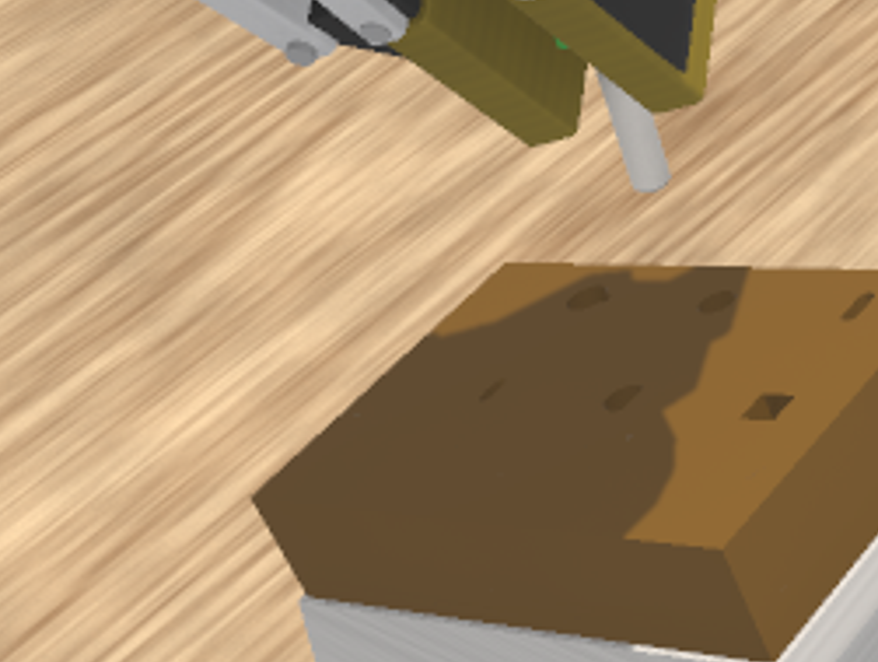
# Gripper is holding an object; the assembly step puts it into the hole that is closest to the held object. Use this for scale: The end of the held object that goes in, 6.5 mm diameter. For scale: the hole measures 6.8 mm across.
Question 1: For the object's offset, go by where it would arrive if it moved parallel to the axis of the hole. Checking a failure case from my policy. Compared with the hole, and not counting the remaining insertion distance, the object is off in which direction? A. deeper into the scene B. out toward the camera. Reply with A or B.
B
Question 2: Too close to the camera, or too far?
Too close.
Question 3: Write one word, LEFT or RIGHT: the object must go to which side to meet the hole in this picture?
RIGHT
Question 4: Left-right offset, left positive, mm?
2.2 mm
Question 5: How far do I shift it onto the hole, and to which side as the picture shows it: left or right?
2.2 mm to the right
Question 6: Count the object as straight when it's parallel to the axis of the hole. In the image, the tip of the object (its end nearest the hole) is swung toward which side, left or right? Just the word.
left
